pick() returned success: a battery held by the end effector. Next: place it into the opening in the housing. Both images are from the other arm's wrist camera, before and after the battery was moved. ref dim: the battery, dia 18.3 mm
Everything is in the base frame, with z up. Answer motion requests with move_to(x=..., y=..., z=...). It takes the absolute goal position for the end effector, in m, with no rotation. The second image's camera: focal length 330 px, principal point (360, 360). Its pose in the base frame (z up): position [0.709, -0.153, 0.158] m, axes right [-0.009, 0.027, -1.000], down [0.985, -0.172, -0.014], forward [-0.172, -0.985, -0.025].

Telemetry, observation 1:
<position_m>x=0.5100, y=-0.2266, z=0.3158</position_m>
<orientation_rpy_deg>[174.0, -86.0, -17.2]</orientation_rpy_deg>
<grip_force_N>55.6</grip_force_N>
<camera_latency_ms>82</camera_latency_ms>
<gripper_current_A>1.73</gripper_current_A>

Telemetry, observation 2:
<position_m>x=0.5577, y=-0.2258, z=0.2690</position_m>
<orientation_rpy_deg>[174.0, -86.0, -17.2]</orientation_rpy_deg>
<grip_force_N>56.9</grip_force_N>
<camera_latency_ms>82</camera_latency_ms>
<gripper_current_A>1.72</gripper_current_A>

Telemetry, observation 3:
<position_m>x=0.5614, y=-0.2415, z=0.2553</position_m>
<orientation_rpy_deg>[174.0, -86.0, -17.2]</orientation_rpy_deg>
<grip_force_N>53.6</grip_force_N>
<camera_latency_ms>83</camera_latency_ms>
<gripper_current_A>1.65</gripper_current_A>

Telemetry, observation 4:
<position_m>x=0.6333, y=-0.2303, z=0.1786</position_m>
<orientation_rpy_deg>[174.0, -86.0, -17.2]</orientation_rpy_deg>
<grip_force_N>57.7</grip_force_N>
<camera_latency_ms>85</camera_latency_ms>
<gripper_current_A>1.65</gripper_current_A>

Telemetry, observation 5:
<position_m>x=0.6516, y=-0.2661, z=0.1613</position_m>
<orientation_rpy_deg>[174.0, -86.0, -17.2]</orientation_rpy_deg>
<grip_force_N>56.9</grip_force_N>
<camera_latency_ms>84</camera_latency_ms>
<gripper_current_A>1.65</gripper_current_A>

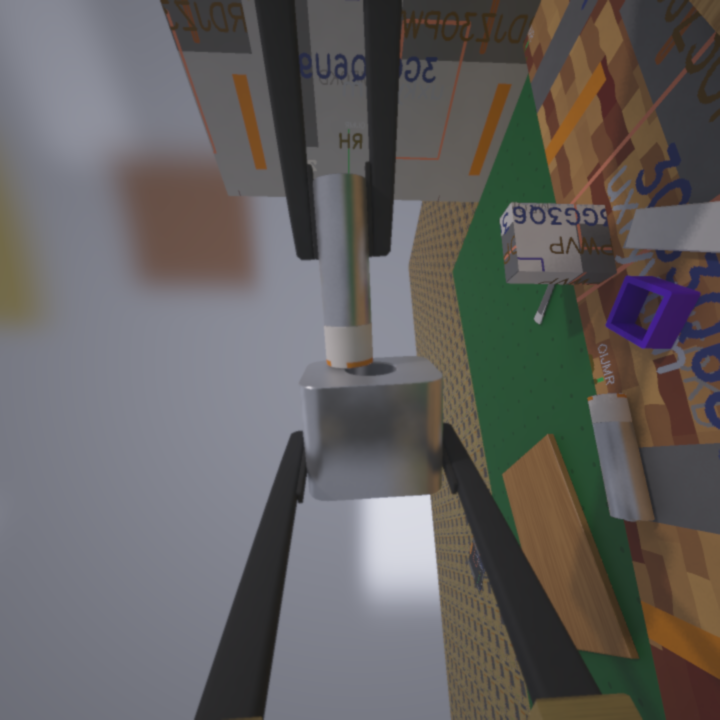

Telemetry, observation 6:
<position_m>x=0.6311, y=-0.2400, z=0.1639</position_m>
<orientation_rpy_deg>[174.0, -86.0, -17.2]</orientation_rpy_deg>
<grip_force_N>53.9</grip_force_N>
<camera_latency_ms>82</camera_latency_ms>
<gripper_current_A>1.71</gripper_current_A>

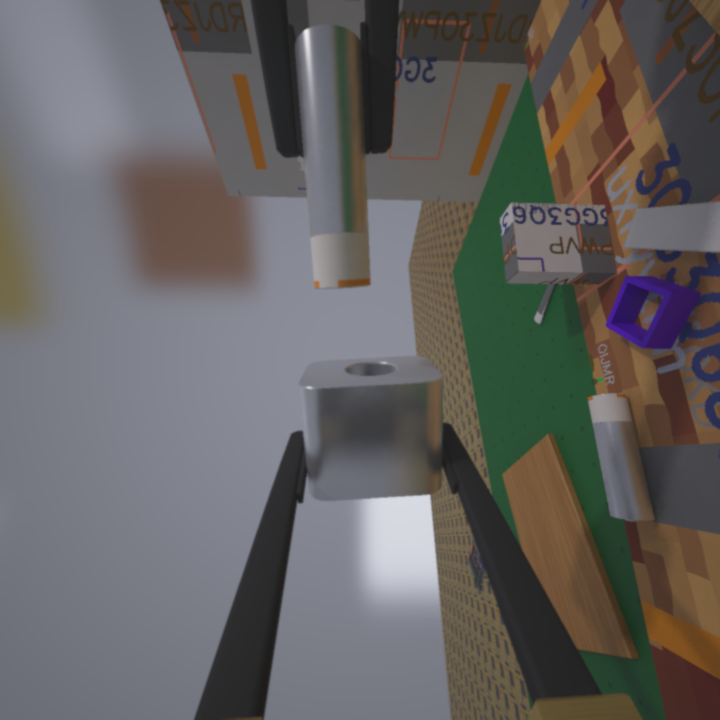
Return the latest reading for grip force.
53.9 N
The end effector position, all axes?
x=0.6311, y=-0.2400, z=0.1639
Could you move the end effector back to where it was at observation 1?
move_to(x=0.5100, y=-0.2266, z=0.3158)
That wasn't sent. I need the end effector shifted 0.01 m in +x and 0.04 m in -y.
move_to(x=0.6411, y=-0.2800, z=0.1639)
